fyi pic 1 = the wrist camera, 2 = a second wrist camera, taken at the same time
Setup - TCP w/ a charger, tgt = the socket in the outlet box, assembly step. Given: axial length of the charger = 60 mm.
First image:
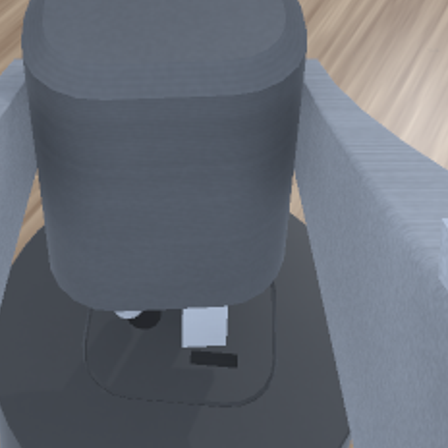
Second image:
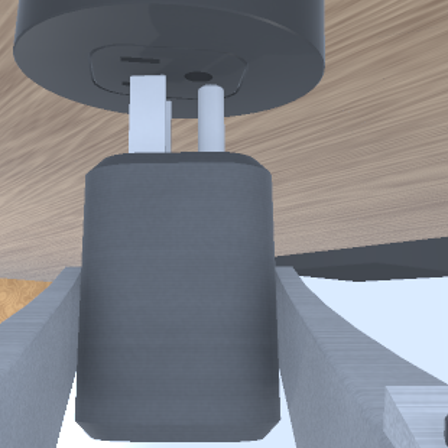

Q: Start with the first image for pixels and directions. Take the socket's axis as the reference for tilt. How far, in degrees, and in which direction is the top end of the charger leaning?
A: 2° to the left
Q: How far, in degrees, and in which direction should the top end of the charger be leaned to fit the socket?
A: 2° to the right
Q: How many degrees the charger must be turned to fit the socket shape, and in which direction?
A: 7° clockwise
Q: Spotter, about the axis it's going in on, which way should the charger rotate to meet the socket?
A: Clockwise
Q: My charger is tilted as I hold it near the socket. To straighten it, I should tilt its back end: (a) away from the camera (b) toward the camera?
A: a
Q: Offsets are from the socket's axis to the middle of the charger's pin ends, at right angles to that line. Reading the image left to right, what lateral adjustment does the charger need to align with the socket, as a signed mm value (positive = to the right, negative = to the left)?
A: +2.4 mm
